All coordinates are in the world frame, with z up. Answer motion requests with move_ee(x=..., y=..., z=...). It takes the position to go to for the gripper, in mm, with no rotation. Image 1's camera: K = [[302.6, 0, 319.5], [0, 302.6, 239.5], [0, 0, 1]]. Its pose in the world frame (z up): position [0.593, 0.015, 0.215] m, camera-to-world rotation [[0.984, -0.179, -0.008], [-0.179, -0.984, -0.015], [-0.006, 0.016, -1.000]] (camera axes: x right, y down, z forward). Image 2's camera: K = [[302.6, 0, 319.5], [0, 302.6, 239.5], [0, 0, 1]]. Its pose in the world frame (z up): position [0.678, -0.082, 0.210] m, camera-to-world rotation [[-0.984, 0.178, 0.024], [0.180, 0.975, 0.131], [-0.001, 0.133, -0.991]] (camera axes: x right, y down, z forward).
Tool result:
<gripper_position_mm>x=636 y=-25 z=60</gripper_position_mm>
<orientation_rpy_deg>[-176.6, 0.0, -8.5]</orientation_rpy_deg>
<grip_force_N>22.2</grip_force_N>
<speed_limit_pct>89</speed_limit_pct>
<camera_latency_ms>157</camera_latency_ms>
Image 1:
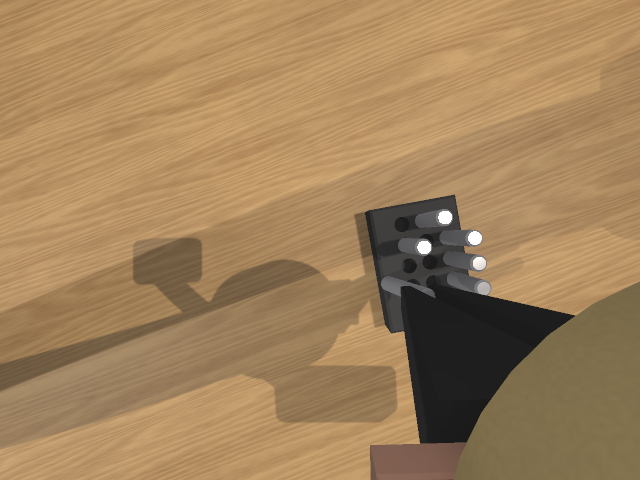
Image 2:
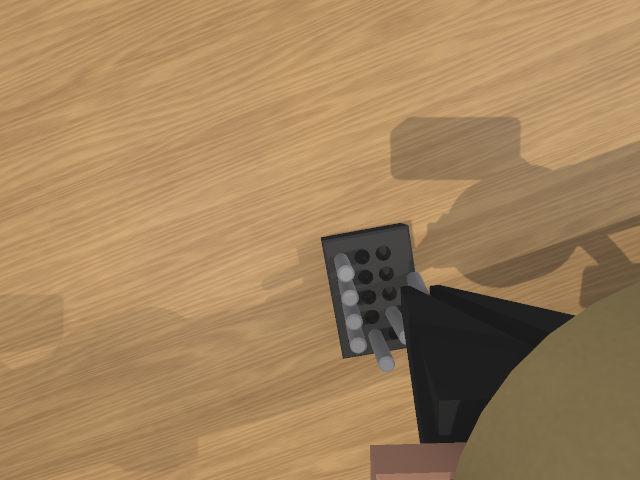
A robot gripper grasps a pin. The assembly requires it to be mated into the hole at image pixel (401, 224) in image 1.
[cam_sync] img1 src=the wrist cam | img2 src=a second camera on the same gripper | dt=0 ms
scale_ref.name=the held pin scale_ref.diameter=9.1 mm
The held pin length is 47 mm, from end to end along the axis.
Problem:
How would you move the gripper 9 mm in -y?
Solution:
move_ee(x=636, y=-34, z=60)
